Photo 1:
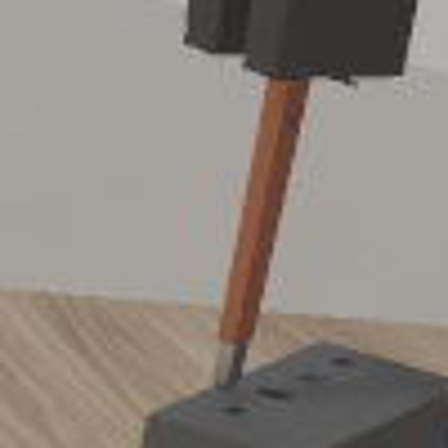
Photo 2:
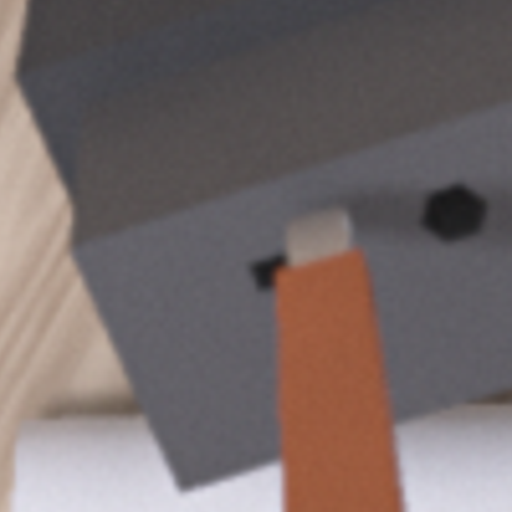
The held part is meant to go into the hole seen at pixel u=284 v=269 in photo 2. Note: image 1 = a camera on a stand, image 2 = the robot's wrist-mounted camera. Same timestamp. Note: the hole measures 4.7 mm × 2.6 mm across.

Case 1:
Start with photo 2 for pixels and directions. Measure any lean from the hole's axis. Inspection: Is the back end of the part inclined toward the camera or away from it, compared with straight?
The back end is inclined 2° away from the camera.

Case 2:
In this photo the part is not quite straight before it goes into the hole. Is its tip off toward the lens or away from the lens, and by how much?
Toward the lens, 2°

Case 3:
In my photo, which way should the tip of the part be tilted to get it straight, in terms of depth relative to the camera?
Away from the camera

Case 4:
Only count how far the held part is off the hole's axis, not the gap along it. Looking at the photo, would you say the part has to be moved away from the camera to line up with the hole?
Yes

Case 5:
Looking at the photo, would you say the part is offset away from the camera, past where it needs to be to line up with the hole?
No

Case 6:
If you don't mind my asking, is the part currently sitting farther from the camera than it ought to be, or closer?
closer

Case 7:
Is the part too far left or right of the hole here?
right

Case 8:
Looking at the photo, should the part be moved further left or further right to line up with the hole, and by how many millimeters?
Further left, 3 mm

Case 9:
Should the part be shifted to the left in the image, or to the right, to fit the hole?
It should be shifted to the left.

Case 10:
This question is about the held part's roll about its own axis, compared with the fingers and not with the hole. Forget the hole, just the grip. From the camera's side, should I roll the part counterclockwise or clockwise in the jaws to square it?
clockwise

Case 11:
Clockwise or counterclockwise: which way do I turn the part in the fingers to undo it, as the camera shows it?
clockwise

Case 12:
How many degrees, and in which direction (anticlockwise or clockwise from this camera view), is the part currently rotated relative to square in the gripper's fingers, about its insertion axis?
25°, anticlockwise
